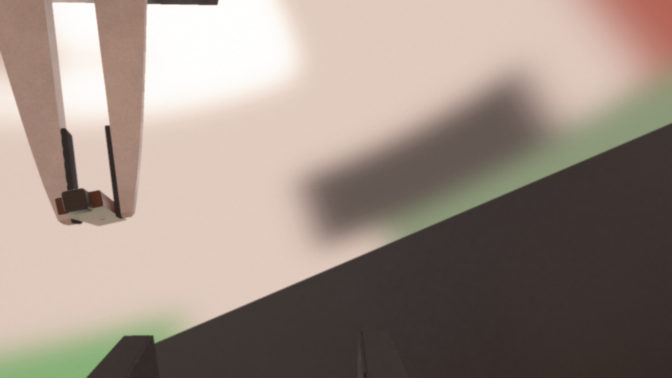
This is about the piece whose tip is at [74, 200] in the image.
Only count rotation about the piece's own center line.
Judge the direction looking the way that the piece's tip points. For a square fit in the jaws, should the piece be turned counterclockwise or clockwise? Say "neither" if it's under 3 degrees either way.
counterclockwise
